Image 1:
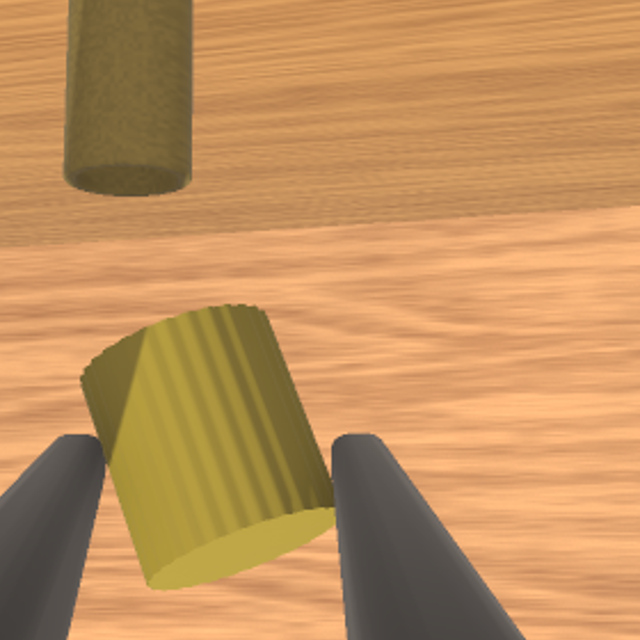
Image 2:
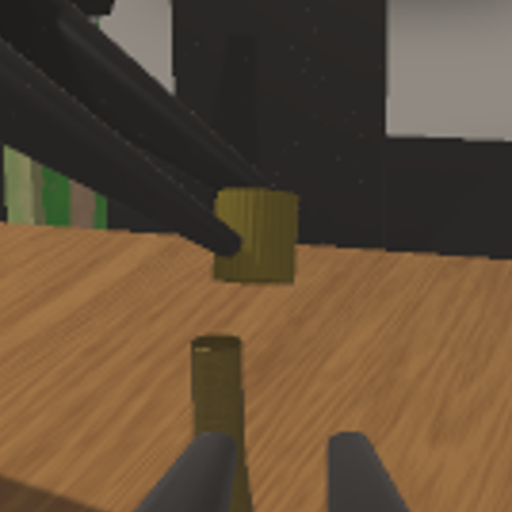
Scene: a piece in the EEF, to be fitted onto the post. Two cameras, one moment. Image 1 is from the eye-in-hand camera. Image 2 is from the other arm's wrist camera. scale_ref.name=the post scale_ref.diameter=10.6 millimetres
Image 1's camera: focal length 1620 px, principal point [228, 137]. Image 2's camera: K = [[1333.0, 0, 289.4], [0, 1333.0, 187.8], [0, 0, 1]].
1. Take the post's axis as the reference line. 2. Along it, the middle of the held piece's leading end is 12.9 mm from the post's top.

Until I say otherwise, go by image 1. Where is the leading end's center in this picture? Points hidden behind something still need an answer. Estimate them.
[174, 350]
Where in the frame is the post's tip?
[127, 180]
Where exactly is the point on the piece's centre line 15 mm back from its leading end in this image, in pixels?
[235, 519]
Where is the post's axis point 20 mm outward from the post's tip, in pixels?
[122, 426]
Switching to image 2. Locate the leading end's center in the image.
[253, 281]
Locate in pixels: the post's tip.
[216, 342]
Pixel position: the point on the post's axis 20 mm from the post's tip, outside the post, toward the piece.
[214, 247]
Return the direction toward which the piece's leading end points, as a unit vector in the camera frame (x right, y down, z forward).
[-0.05, 0.99, -0.14]
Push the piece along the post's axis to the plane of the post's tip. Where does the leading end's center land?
[254, 342]
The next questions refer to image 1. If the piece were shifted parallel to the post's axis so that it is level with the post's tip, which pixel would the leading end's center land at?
[176, 201]
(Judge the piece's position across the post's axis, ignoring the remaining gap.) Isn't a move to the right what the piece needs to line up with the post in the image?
No
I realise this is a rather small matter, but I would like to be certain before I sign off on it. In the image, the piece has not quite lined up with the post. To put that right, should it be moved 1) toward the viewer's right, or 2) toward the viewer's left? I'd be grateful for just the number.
2
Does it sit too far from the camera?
Yes.
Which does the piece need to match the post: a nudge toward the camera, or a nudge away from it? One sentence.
It needs a nudge toward the camera.
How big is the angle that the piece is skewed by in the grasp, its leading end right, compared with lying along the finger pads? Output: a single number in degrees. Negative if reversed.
-20
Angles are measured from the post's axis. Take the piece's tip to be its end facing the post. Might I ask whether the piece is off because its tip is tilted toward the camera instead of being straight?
No
